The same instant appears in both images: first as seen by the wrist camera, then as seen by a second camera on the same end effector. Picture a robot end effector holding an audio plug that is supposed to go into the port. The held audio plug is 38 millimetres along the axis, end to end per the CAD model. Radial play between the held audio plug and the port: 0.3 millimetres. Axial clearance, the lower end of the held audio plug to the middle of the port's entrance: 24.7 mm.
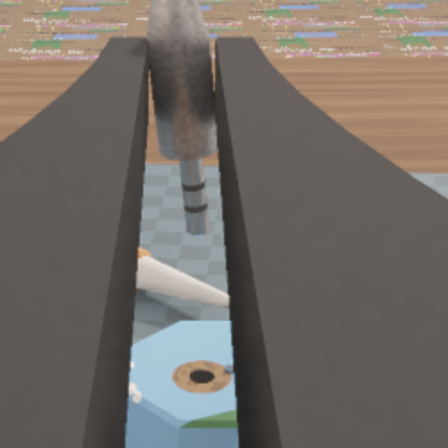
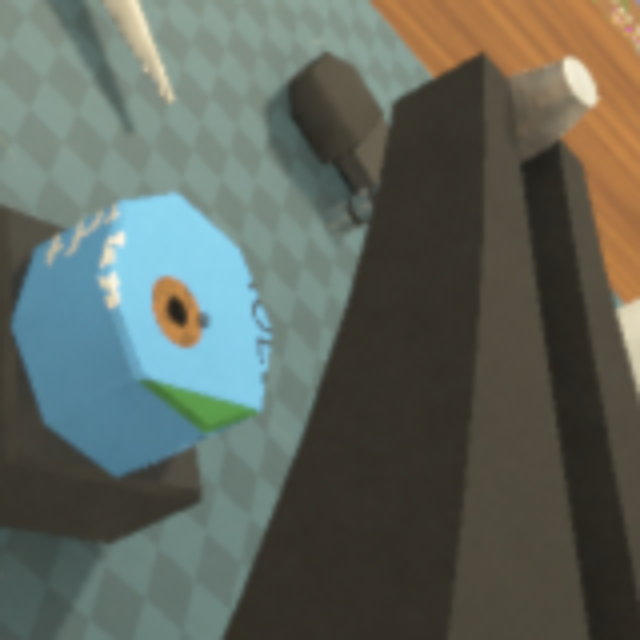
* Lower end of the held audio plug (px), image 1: (198, 232)
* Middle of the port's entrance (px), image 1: (201, 376)
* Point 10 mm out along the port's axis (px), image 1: (202, 319)
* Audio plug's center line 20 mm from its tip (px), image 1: (185, 109)
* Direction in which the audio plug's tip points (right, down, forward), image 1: [0.10, 0.93, 0.37]
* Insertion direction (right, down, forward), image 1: [0.00, 0.95, 0.30]
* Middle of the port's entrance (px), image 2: (177, 311)
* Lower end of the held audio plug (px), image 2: (331, 226)
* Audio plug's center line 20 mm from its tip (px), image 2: (457, 153)
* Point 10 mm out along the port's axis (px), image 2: (239, 279)
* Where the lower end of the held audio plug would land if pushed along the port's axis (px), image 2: (173, 309)
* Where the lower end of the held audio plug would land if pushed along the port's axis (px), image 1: (197, 376)

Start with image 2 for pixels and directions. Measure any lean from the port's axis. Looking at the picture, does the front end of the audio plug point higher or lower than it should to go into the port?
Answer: lower

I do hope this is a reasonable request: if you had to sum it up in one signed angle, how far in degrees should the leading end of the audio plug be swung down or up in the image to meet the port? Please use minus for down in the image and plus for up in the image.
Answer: +2°

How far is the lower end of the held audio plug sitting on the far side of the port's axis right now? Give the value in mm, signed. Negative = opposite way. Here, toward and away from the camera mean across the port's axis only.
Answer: -0.4

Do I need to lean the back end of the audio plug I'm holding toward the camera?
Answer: No.
